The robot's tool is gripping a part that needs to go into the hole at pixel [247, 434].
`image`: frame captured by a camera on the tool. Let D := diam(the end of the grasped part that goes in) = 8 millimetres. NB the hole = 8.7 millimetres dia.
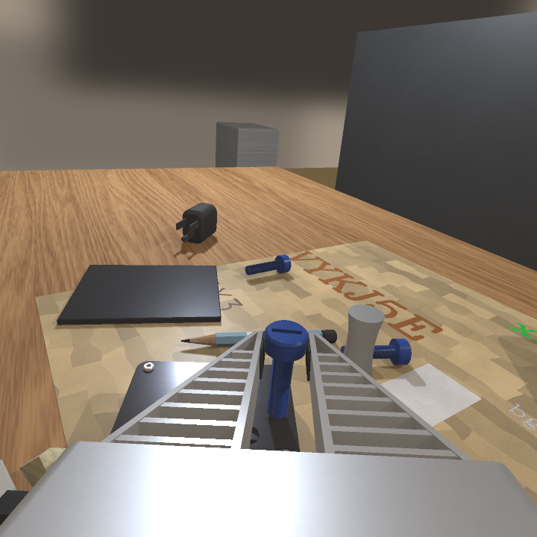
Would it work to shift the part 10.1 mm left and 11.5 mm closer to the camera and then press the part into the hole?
No. Swing the part's tail end 3° farther from the camera, pivoting on its tip. Then make that move, and guide it straight in.
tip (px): (276, 411)
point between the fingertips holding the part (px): (285, 345)
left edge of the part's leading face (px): (267, 410)
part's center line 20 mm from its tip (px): (281, 371)
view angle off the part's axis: 43°
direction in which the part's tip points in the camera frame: [-0.08, 0.88, 0.46]
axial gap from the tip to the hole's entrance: 1.7 mm
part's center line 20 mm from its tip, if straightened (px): (281, 369)
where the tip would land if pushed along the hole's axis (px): (276, 414)
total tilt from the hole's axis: 4°
